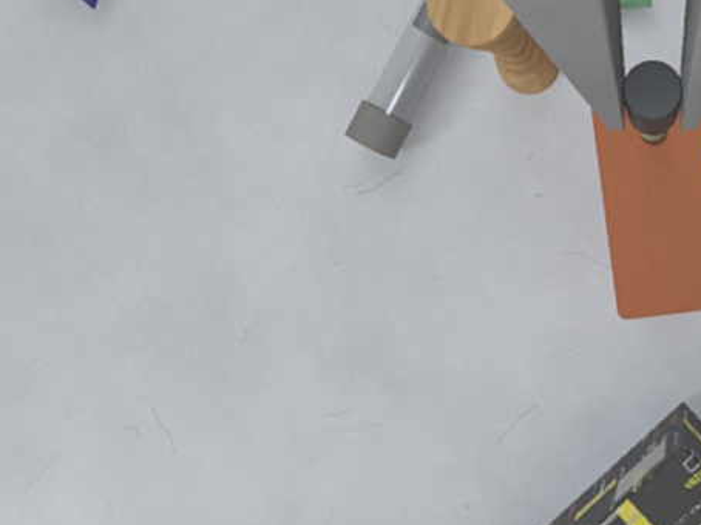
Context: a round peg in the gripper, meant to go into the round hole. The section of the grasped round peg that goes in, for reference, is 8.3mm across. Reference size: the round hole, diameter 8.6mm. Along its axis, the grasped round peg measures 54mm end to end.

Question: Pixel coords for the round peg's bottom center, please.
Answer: x=652, y=126
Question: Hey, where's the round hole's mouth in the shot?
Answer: x=654, y=131
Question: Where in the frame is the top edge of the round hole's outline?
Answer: x=654, y=117
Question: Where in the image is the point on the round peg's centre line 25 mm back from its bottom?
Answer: x=652, y=112
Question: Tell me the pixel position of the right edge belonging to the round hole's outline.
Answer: x=668, y=131
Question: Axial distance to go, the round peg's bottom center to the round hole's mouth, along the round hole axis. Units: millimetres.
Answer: Can't tell exactly from nearly end-on: probably 0 to 10 mm. A look from the side would help.
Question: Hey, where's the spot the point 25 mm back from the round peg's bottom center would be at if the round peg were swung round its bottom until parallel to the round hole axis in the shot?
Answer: x=648, y=112
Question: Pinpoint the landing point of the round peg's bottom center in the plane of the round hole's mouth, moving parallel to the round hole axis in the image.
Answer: x=653, y=129
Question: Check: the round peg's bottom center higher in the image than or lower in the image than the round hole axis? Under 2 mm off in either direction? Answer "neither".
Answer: neither
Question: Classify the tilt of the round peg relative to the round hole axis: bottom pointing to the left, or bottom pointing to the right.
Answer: Left
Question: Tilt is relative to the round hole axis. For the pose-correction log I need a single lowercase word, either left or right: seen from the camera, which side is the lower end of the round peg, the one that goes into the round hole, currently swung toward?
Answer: left
